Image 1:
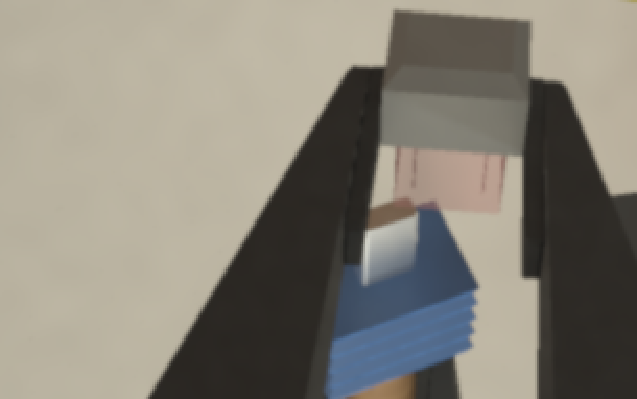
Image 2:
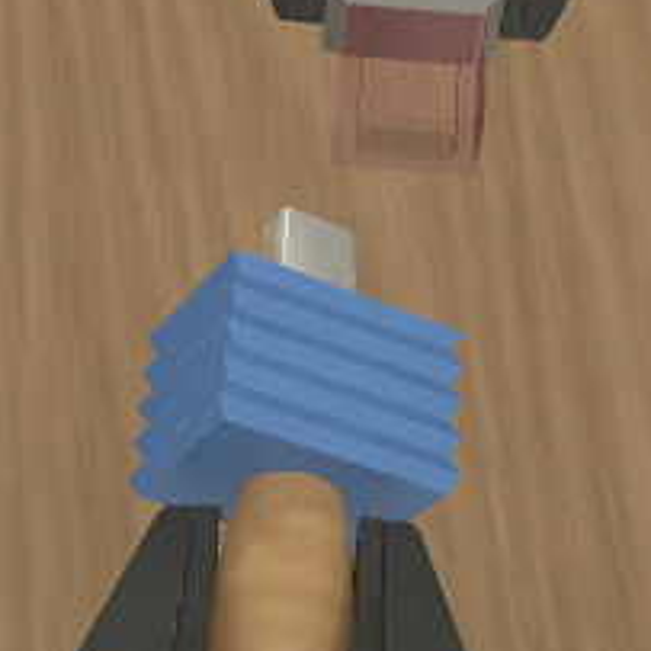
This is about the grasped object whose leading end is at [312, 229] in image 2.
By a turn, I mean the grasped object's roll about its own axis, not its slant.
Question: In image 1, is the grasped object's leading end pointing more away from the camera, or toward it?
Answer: toward

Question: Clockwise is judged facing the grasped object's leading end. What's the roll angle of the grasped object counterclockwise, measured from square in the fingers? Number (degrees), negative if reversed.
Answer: +27
